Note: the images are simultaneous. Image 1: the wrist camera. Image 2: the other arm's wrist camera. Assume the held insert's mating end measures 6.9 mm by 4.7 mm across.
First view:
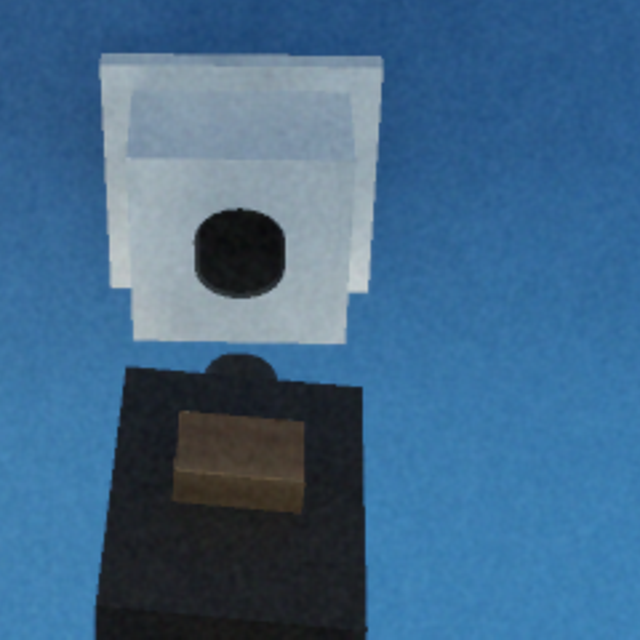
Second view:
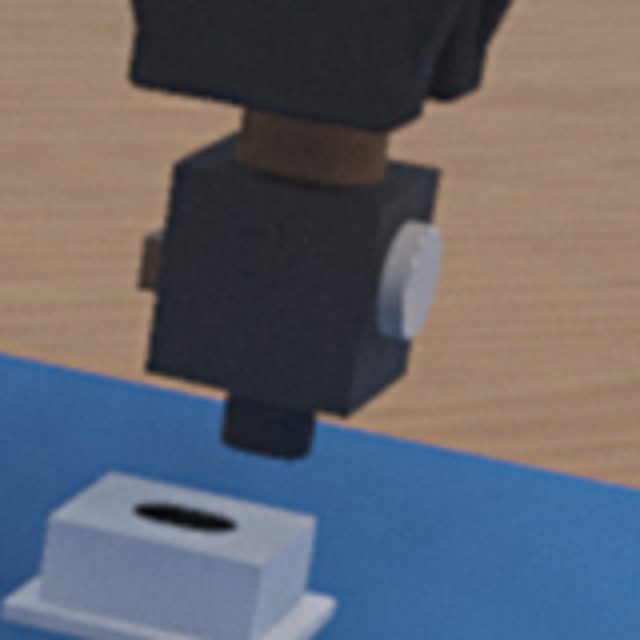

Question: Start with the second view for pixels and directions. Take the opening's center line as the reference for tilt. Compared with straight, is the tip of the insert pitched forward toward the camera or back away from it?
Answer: The tip is pitched back away from the camera.
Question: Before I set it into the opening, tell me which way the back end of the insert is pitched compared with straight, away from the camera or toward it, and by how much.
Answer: Toward the camera by 2.2°
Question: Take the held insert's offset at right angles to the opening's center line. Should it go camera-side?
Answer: No.
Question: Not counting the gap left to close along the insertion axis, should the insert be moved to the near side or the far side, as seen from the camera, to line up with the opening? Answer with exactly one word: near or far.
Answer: far
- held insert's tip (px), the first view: (239, 388)
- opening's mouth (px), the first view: (239, 254)
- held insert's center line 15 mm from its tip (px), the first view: (227, 607)
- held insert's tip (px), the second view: (264, 447)
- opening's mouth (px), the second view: (184, 517)
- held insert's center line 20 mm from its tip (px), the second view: (307, 173)
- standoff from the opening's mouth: 0.0064 m
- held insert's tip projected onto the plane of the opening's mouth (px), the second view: (250, 532)
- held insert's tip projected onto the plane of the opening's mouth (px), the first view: (240, 310)
